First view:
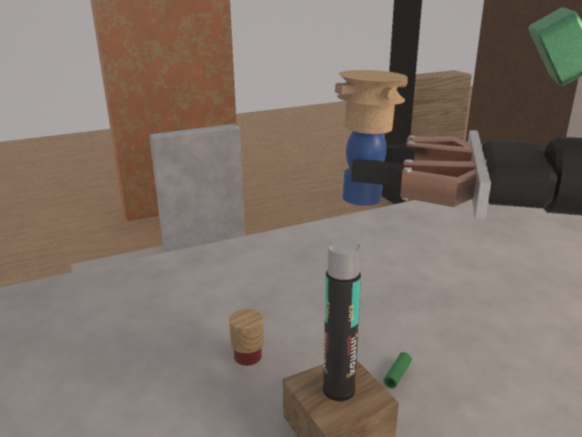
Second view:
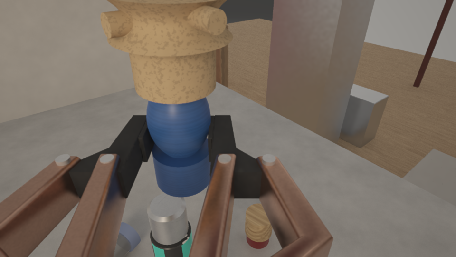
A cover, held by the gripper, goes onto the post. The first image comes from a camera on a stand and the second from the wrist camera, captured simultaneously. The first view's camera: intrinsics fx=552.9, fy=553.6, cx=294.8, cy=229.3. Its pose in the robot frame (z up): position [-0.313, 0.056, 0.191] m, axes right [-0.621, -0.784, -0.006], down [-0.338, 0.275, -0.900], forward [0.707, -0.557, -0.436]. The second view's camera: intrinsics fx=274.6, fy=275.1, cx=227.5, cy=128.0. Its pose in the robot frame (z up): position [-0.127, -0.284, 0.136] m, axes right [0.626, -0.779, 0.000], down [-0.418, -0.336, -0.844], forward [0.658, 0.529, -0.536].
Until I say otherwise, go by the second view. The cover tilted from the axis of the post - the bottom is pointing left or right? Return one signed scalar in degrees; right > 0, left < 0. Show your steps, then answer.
Bottom at (184, 176)
50 mm back along its center line: (176, 86)
If it were straight, that would be at (173, 84)
The difference has a component of 2.2 px right
At about 2.52 px/mm, that's 2.2 / 2.52 = 0.9 mm
Its top leans asin(0.9 / 50) = 1° that way, so its bottom points left
So: -1

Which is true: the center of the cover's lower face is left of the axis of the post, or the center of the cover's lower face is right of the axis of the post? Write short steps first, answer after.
Bottom at (184, 176), post at (166, 204)
Gap along the axis ≈ 29.5 mm
Pushed straight on, it lands at (188, 216)
Its miss has a component of 20.6 px right
Scale that way ≈ 1.79 px/mm
Offset = 20.6 / 1.79 = 11.5 mm
So: Right

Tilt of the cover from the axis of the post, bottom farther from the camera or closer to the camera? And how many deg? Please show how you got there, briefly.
Bottom at (184, 176)
50 mm back along its center line: (176, 86)
If it were straight, that would be at (173, 84)
The difference has a component of 2.2 px closer to the camera
At about 1.0 px/mm, that's 2.2 / 1.0 = 2.2 mm
Its top leans asin(2.2 / 50) = 3° that way, so its bottom points farther from the camera
So: 3 degrees farther

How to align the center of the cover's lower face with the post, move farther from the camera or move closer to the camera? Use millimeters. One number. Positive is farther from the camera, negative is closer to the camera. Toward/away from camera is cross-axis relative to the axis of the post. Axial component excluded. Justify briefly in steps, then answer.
The second view: bottom at (184, 176), post at (166, 204)
The first view: bottom at (361, 198), post at (344, 244)
Let g be the gap along the axis, d the offset away from the second view's camera, and s the offset to the right in the second view
s ≈ 11.5 mm
In the second view it looks 11.0 mm out along the axis: 0.69 g + 0.72 d - 0.04 s = 11.0
In the first view it looks 32.2 mm out along the axis: 0.89 g - 0.06 d + 0.45 s = 32.2
Solving: g = 29.5 mm, d = -12.4 mm
So: 12.4

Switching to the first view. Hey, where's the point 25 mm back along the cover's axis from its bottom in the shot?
(364, 164)

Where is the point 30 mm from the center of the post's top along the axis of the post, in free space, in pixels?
(345, 204)

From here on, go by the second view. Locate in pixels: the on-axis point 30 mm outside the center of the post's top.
(159, 164)

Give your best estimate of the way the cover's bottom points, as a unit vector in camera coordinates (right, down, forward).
[-0.03, 0.82, 0.57]

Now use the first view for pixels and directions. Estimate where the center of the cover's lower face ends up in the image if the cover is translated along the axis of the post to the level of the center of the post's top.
(359, 236)
